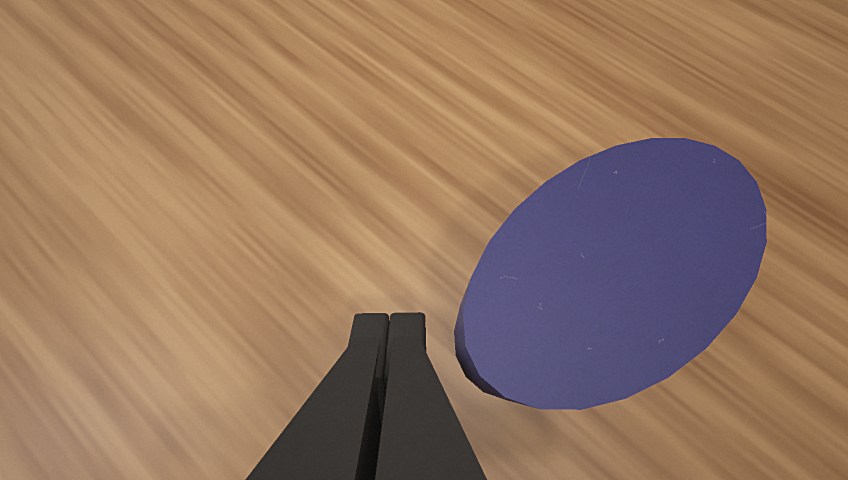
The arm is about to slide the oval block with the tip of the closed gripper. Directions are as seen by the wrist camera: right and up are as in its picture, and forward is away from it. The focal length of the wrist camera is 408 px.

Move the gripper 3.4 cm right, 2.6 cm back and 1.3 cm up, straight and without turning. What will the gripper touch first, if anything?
The oval block
